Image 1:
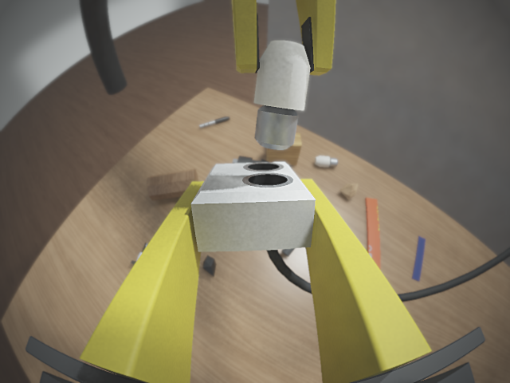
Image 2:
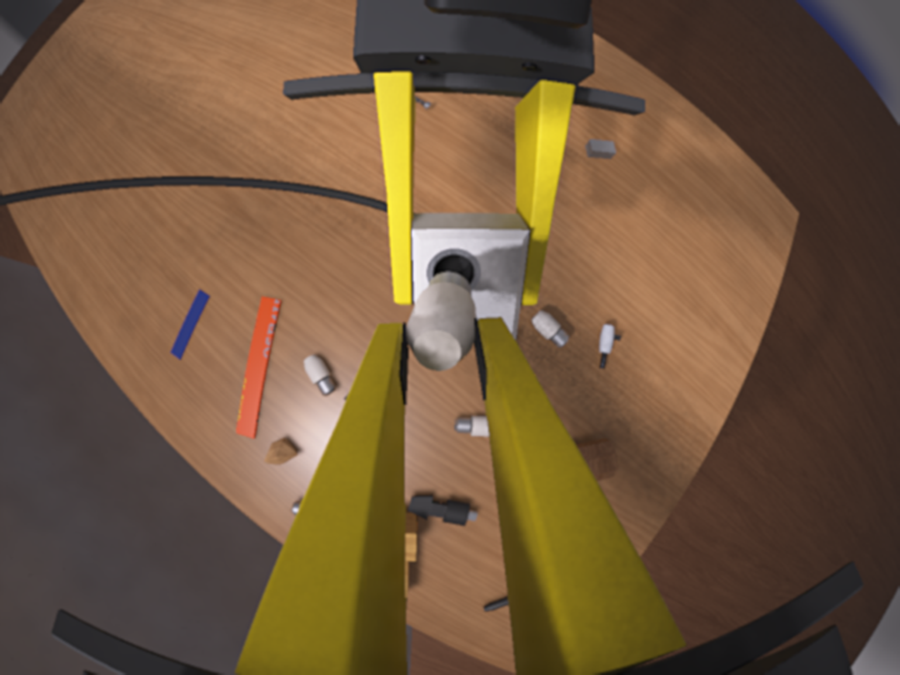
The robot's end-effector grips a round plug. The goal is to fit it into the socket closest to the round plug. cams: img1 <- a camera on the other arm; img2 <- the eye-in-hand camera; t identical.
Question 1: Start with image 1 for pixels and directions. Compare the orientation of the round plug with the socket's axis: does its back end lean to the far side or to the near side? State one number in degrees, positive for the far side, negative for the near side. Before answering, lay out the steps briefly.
If it were straight, the round plug would be seen about 82° from end-on
It's seen about 77° from end-on
Its back end leans 82 - 77 = 5° to the near side, so its tip points to the far side
So: -5

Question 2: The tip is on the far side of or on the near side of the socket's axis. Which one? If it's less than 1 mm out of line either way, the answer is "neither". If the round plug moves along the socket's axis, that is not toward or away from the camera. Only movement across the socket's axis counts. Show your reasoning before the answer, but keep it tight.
Image 1: tip at (273, 146), socket at (267, 179)
Image 2: tip at (449, 291), socket at (453, 273)
Let g be the gap along the axis, d the offset away from image 1's camera, and s the offset to the right in image 1
s ≈ 2.0 mm
In image 1 it looks 11.6 mm out along the axis: 0.96 g + 0.29 d = 11.6
In image 2 it looks 5.2 mm out along the axis: 0.45 g + 0.86 d - 0.22 s = 5.2
Solving: g = 12.0 mm, d = 0.3 mm
So: neither

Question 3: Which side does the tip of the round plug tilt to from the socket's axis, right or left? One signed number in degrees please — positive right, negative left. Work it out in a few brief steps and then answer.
Tip at (273, 146)
30 mm back along its center line: (285, 59)
If it were straight, that would be at (271, 60)
The difference has a component of 13.2 px right
At about 3.03 px/mm, that's 13.2 / 3.03 = 4.4 mm
Its back end leans asin(4.4 / 30) = 8° that way, so its tip points left
So: -8

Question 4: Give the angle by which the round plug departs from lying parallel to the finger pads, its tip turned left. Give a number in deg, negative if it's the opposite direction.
7
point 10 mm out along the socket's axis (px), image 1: (267, 151)
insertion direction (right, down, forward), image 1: [0.03, 0.94, 0.33]
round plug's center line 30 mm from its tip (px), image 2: (439, 339)
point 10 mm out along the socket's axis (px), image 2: (455, 287)
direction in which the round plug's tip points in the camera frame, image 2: [0.09, -0.49, 0.87]
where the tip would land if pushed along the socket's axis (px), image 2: (447, 273)
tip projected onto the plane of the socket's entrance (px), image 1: (273, 179)

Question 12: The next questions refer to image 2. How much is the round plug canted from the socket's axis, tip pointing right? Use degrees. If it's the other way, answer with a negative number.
7

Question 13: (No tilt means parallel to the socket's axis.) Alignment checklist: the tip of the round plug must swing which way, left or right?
left
